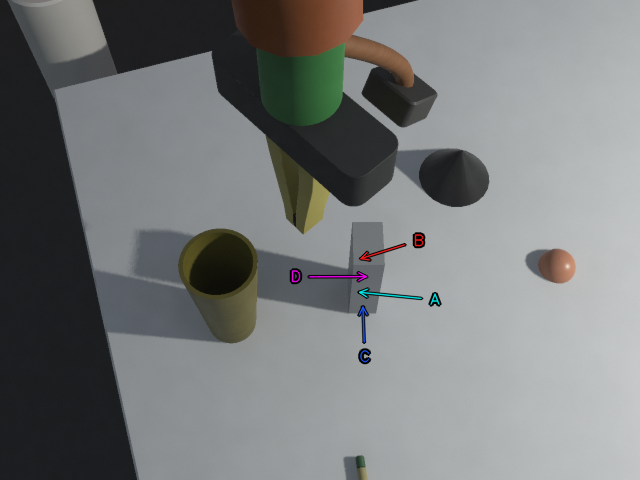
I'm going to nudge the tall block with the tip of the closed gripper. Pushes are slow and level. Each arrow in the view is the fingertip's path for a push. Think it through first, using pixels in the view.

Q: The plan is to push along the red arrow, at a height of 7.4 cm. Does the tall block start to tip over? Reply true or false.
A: Center of mass: (364, 270)
Path: (404, 244) to (360, 258)
The push is 7.4 cm up, and the edge of the base is 1.4 cm past the center of mass.
Tipping takes table friction over about 0.2, and most tables have more.
Answer: true
